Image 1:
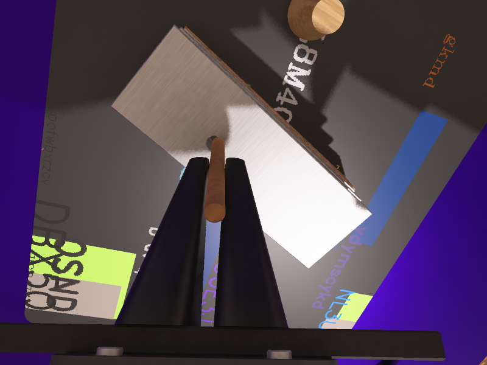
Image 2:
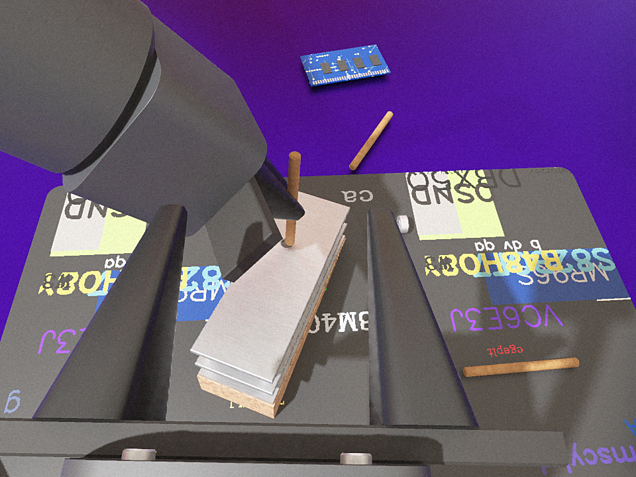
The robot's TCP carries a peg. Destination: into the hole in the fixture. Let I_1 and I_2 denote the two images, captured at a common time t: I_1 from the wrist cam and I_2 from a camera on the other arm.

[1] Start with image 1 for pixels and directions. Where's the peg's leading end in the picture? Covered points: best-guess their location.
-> (218, 142)
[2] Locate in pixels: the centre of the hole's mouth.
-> (214, 143)
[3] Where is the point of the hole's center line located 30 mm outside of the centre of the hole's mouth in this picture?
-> (207, 168)
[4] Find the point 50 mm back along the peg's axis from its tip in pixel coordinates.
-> (215, 192)
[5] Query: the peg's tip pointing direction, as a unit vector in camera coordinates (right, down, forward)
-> [-0.07, -0.37, 0.93]
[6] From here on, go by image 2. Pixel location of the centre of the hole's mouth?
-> (287, 242)
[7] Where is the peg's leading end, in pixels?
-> (289, 242)
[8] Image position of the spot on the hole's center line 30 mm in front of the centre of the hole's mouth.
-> (288, 203)
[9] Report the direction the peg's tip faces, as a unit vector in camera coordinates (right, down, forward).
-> [-0.08, 0.60, 0.80]
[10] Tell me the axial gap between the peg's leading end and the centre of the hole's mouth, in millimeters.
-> 2.0 mm
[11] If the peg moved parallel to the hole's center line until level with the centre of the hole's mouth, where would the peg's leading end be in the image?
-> (289, 244)
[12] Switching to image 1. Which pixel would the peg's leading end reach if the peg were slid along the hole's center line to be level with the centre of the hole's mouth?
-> (218, 141)
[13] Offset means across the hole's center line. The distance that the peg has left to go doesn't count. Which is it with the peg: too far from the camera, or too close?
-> Too close to the camera, 1.4 mm.
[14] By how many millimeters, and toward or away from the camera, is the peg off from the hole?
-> 1.4 mm toward the camera.
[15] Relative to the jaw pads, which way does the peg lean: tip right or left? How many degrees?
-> left, 5°
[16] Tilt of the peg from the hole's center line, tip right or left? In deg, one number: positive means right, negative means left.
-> -3
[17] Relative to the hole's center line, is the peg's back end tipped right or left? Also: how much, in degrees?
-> right, 3°
